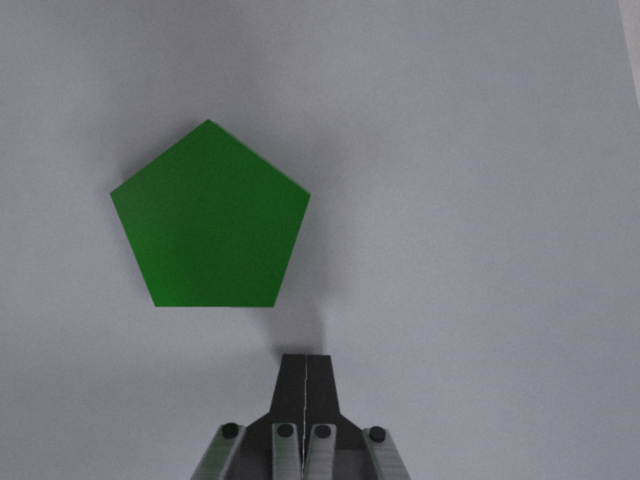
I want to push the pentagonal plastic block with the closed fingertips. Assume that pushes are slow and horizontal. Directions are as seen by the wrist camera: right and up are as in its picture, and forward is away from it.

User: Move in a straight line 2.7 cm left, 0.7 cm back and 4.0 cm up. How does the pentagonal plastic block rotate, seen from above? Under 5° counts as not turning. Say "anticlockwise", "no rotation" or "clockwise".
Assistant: no rotation

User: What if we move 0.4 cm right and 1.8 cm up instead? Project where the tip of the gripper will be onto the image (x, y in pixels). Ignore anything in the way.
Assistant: (315, 324)

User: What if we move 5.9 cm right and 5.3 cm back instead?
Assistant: (537, 440)

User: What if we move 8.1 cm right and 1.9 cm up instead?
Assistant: (524, 322)
